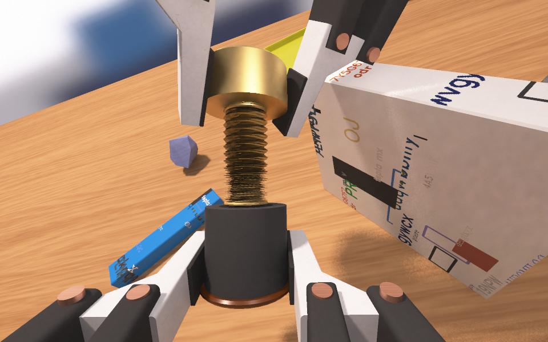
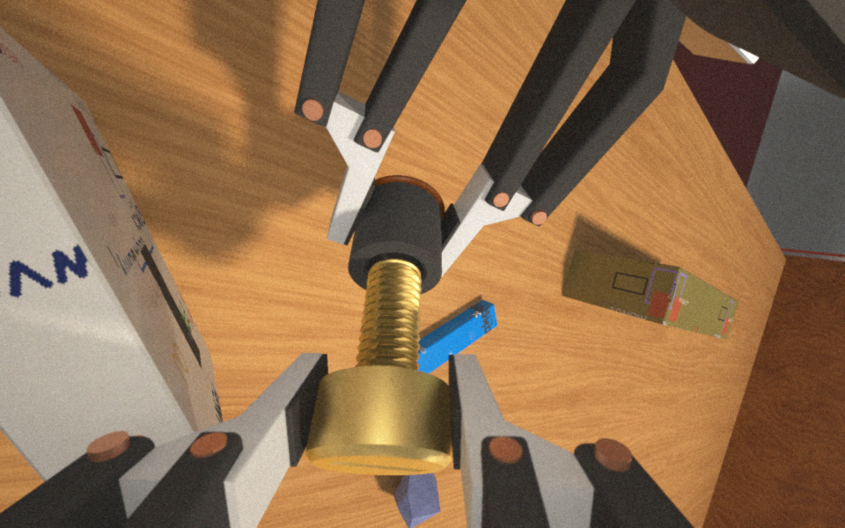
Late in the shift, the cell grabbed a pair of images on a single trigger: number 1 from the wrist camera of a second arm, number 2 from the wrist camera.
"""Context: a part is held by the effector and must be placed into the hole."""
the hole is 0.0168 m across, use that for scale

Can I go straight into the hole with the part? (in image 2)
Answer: Yes. It's lined up and straight, so push it straight in.
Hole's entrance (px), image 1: (246, 205)
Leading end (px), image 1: (246, 204)
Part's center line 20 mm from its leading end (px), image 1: (245, 148)
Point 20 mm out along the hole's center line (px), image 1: (246, 149)
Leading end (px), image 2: (395, 273)
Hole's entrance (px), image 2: (395, 272)
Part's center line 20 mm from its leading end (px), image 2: (390, 335)
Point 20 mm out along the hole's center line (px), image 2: (390, 334)
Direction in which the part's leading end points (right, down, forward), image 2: [0.02, -0.79, 0.62]
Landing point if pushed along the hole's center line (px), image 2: (395, 273)
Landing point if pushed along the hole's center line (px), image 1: (246, 205)
